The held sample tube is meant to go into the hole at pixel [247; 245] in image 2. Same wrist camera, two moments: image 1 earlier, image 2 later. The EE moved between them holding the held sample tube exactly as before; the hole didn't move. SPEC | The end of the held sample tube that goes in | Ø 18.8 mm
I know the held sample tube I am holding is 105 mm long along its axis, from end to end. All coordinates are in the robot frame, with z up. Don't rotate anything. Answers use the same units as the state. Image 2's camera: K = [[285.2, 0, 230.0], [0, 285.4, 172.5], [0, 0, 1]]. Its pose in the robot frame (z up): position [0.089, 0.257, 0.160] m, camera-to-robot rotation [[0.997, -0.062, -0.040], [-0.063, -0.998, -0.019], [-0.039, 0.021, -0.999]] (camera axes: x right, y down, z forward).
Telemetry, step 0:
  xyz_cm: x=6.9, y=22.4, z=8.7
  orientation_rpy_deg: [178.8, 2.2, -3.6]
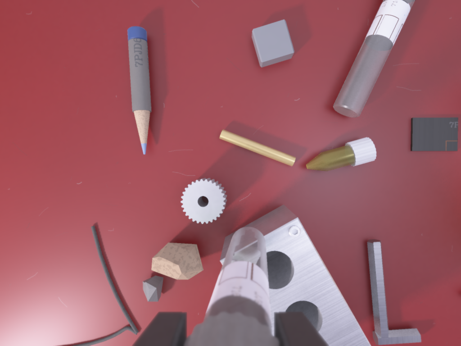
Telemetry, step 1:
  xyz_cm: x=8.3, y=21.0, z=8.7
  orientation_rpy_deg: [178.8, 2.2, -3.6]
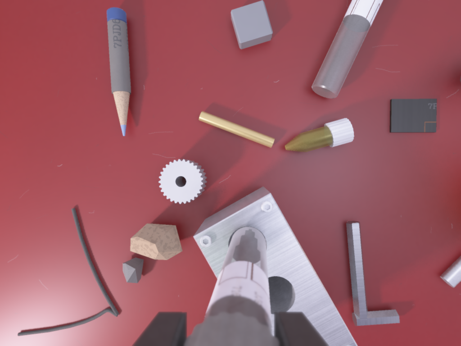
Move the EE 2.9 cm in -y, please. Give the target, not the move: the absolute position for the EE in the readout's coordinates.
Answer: x=8.3, y=18.1, z=8.7

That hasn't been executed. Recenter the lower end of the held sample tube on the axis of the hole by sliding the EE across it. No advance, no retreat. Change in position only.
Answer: x=0.0, y=-0.2, z=0.0
